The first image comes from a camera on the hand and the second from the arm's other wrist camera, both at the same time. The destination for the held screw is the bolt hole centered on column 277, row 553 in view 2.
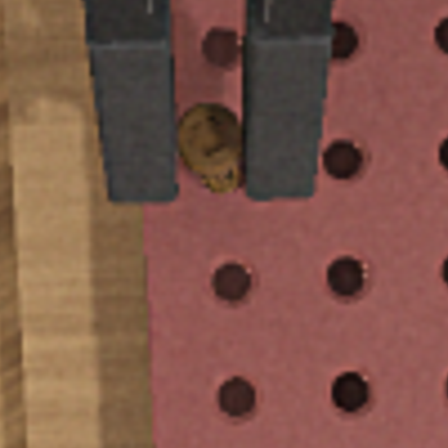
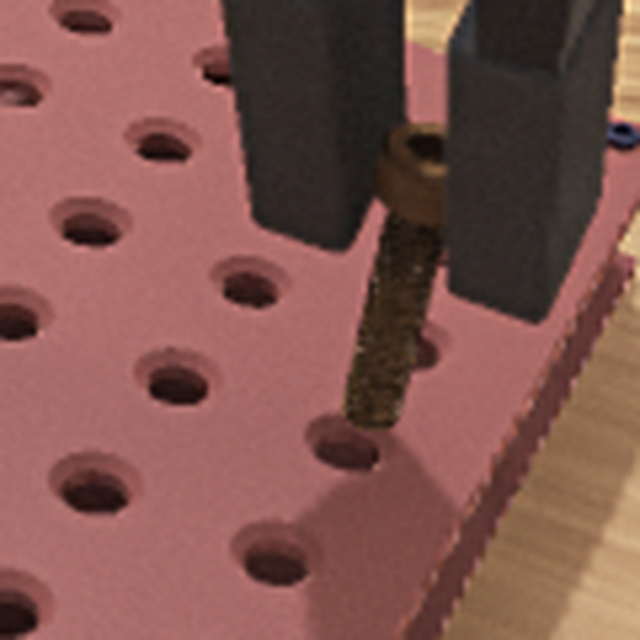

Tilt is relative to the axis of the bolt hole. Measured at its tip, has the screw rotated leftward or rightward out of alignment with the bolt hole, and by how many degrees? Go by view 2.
Leftward, 2°

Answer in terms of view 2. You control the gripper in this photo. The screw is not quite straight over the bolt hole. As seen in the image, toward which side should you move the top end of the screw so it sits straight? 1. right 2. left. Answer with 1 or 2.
2

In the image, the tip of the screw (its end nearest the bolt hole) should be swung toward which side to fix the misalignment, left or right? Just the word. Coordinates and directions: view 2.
right

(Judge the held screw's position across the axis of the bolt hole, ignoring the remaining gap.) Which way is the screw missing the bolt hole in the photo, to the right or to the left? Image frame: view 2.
It's missing it to the right.

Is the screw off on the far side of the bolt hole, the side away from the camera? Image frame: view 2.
Yes

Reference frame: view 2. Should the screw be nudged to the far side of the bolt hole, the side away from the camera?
No

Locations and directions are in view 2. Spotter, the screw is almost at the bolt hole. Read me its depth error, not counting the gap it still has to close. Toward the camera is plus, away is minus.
-20 mm
